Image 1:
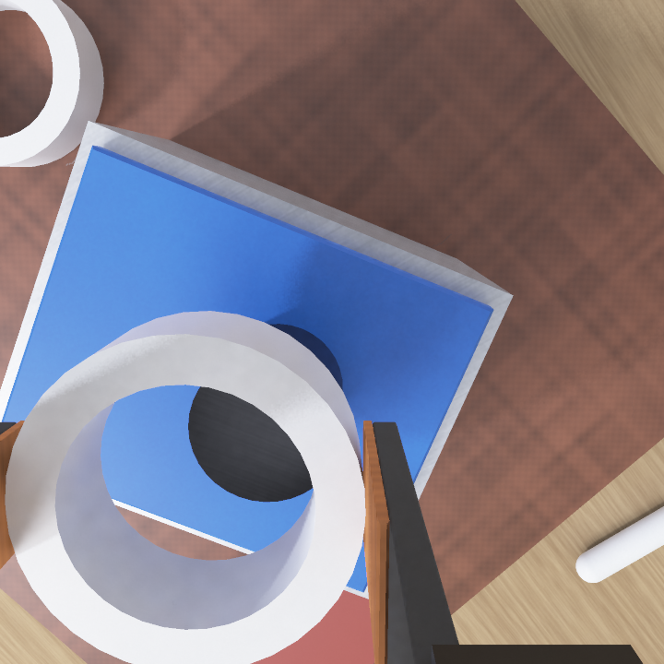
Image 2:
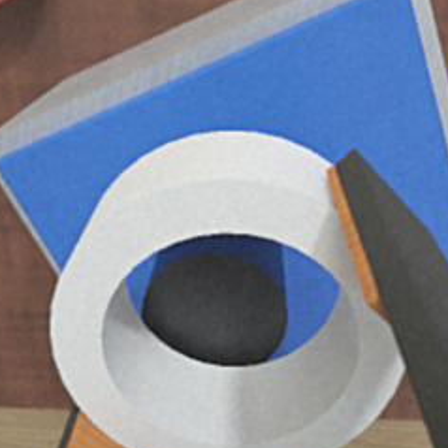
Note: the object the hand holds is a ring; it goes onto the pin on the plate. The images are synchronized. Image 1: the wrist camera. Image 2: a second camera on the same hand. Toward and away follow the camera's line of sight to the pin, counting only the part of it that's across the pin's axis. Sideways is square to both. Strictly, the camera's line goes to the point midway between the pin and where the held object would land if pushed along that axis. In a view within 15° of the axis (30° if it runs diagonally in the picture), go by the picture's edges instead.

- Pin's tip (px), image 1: (266, 429)
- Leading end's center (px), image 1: (209, 459)
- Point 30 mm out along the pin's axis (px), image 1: (243, 509)
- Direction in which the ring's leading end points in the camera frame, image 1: [0.00, -0.18, 0.98]
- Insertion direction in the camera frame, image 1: [0.01, -0.20, 0.98]
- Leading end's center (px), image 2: (233, 280)
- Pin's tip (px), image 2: (214, 319)
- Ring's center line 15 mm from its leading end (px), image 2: (231, 331)
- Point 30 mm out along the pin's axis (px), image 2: (201, 434)
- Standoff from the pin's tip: 3 mm
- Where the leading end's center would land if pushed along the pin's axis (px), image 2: (234, 272)
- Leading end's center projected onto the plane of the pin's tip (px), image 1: (212, 452)
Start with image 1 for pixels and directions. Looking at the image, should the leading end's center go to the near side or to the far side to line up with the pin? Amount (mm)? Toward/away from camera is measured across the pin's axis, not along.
Near side, 7 mm
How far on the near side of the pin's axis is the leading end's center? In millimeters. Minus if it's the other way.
-7
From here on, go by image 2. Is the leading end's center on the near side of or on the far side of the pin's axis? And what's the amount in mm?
Near side, 9 mm
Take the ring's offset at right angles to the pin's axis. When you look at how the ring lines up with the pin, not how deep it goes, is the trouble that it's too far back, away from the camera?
No
